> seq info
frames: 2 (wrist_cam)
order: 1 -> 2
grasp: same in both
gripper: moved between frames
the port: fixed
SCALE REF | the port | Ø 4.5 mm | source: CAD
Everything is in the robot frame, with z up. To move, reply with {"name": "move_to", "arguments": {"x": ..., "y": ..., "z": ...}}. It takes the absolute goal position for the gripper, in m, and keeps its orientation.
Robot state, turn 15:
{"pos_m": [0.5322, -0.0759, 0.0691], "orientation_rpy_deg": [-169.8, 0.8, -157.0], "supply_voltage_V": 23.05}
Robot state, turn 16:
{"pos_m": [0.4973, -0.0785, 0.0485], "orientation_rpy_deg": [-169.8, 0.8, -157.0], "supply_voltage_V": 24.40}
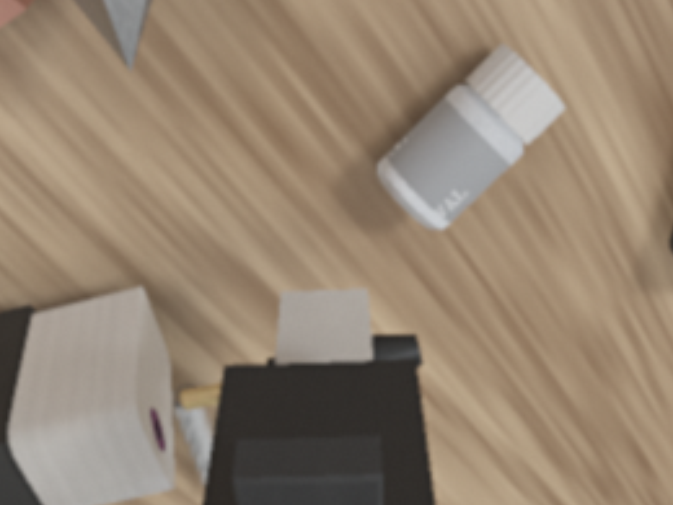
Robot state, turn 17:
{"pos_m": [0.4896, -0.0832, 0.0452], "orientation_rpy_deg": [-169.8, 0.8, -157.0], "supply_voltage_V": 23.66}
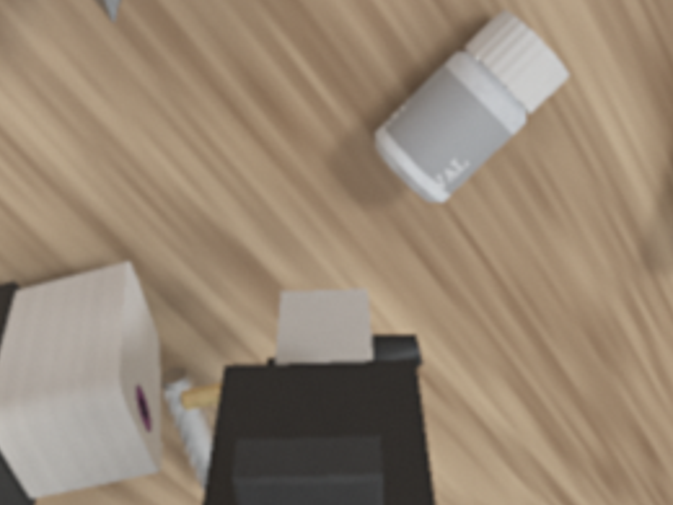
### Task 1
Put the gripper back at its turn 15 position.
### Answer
{"name": "move_to", "arguments": {"x": 0.5322, "y": -0.0759, "z": 0.0691}}
